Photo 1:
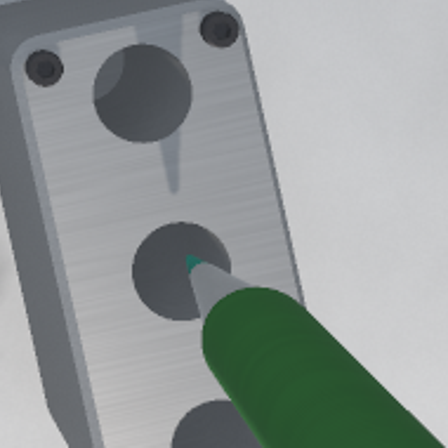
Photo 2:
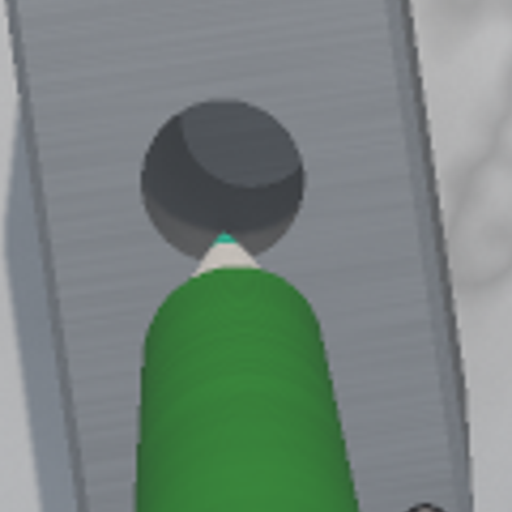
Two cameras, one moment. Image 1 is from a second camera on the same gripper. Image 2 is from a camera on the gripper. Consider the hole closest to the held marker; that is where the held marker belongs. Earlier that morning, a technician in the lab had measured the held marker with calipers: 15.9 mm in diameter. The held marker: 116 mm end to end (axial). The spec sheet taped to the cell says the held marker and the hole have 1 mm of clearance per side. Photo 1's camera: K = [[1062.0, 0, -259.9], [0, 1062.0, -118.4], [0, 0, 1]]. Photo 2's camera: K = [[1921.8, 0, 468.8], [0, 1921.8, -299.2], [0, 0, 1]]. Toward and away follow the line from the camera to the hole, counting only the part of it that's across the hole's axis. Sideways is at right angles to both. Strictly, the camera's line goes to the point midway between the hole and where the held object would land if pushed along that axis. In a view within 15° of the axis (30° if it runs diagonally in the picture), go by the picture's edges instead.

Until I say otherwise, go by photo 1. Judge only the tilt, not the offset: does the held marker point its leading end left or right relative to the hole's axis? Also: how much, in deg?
7° right
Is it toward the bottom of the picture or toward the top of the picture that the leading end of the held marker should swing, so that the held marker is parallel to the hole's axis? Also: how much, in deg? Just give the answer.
1° up
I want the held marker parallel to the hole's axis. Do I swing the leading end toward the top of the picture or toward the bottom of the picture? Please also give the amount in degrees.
1° up
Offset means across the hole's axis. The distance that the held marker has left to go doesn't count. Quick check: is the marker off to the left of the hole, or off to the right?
It's off to the left.
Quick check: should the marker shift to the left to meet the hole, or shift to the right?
It should shift to the right.
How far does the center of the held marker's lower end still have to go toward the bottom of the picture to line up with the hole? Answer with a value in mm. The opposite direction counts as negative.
4.6
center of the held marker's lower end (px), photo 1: (190, 259)
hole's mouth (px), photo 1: (181, 271)
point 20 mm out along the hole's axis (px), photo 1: (232, 318)
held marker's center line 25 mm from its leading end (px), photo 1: (237, 316)
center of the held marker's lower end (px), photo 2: (224, 240)
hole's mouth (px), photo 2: (222, 181)
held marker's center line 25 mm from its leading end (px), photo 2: (230, 319)
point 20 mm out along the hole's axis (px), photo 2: (201, 229)
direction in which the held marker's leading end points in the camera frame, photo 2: [-0.15, -0.02, 0.99]
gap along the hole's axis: 6.6 mm
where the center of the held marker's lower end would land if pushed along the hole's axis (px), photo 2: (230, 224)
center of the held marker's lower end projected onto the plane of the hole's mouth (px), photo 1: (174, 245)
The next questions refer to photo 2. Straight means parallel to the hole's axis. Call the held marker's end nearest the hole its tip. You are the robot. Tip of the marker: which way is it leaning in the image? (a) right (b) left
b
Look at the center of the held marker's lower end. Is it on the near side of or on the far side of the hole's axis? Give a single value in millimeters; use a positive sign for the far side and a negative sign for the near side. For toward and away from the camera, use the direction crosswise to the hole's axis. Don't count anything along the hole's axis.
4.0
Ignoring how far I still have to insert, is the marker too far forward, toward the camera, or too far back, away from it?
It's too far back.
